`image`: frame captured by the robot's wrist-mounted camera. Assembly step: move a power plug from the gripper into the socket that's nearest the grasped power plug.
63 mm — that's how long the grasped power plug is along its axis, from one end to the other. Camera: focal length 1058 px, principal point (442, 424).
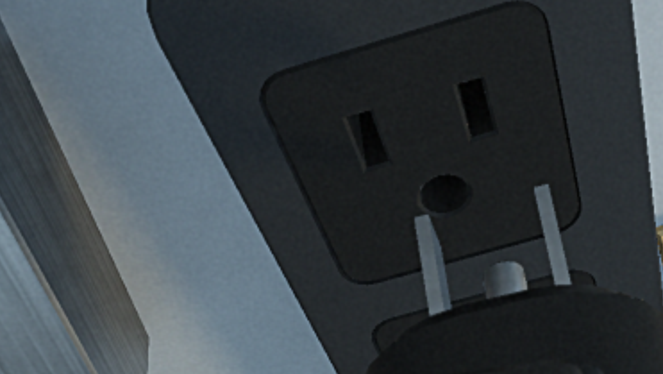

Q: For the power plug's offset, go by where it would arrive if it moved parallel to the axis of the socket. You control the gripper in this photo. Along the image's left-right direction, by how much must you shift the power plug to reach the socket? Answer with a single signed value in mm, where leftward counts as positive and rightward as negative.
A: +4.7 mm

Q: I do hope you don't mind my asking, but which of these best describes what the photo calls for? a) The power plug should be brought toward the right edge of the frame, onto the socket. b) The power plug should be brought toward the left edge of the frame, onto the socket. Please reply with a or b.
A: b

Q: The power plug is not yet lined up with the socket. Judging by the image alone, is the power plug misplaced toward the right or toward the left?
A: Toward the right

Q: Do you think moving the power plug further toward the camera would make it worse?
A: No

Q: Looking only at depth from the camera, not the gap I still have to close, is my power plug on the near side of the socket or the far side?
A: It's on the far side.

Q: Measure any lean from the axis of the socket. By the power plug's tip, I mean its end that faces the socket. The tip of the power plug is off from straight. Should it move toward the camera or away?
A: away
